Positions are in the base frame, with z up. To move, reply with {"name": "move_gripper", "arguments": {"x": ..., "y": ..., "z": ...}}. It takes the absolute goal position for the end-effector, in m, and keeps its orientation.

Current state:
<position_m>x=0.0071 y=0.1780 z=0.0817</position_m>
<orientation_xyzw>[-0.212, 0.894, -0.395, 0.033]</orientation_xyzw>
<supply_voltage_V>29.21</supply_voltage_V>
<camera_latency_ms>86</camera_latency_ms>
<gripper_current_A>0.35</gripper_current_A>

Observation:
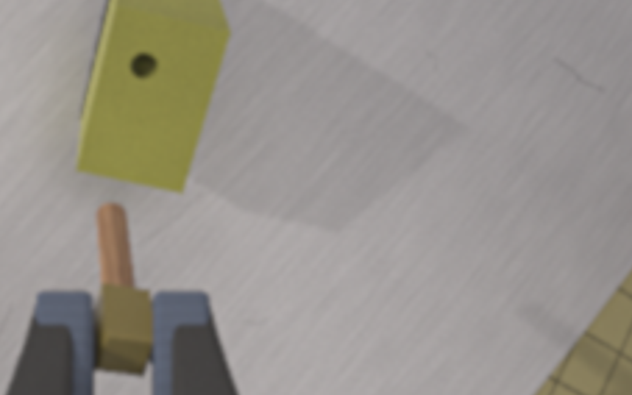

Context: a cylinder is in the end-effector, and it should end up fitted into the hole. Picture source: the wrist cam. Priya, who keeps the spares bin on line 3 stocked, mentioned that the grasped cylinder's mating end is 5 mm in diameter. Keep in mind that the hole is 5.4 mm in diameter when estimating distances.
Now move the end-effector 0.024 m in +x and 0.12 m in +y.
{"name": "move_gripper", "arguments": {"x": 0.0311, "y": 0.2980, "z": 0.0817}}

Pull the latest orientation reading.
[-0.212, 0.894, -0.395, 0.033]
